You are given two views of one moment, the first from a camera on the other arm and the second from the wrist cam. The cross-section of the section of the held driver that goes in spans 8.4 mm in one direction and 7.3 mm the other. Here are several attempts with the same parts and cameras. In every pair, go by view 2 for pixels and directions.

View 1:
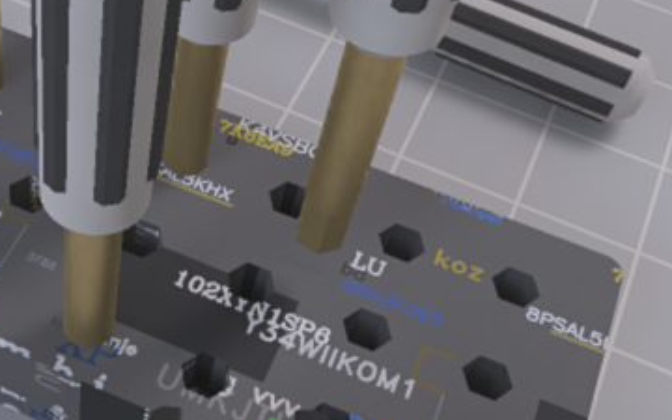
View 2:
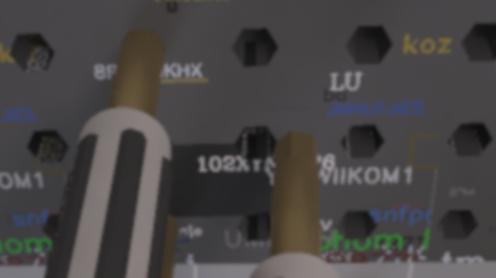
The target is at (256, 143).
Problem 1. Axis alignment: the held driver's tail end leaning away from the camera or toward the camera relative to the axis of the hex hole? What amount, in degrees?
Toward, 2 deg
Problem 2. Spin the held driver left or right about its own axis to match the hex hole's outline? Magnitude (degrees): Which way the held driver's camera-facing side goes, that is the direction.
Left, 16 deg
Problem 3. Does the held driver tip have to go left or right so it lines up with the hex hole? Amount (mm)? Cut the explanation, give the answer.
Left, 7.8 mm

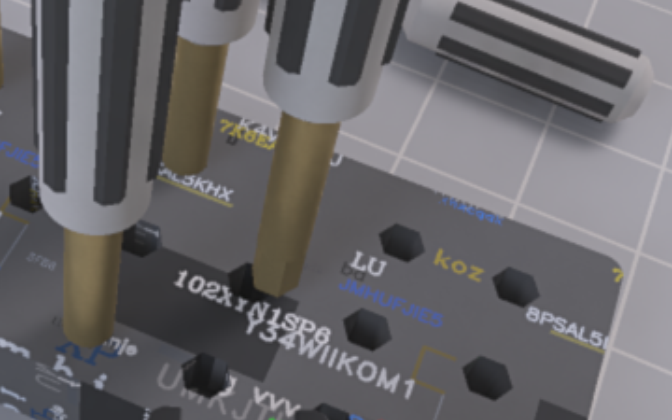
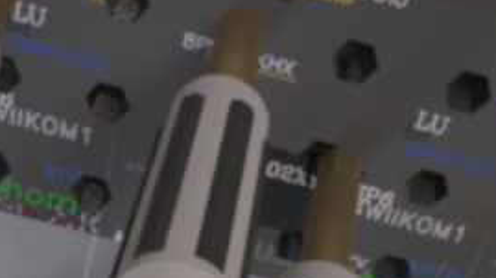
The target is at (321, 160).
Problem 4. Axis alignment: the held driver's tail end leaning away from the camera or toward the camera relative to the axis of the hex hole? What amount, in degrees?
Toward, 1 deg
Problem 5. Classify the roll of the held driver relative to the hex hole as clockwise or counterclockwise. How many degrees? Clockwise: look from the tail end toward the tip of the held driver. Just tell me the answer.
Clockwise, 3 deg
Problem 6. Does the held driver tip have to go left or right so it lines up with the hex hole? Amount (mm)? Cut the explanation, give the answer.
Left, 3.6 mm

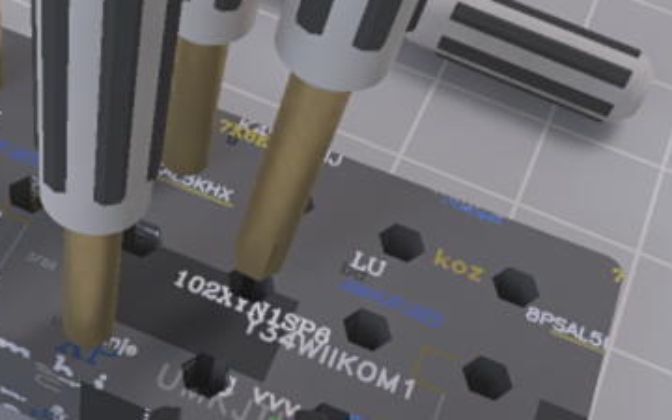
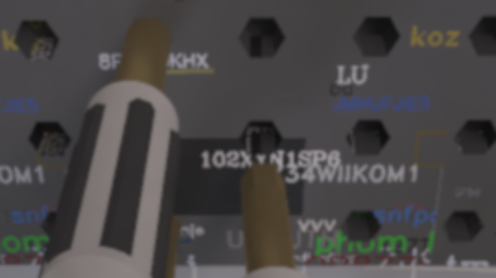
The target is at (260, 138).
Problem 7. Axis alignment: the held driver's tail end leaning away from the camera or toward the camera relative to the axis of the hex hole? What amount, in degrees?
Toward, 3 deg
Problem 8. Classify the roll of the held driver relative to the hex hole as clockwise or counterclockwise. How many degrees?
Clockwise, 2 deg
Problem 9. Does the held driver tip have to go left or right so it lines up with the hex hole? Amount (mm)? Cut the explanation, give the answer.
Left, 0.3 mm
